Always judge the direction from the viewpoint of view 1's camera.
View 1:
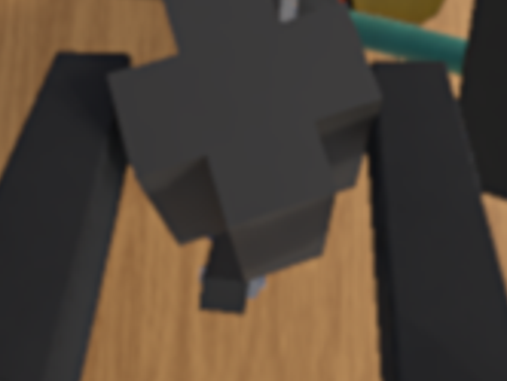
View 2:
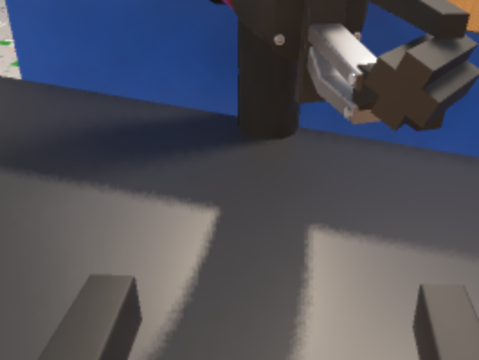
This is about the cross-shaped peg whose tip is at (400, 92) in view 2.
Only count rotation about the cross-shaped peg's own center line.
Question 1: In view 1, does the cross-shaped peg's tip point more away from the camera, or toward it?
away

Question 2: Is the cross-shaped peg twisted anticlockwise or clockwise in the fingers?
anticlockwise

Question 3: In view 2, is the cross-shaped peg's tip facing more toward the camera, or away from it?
toward
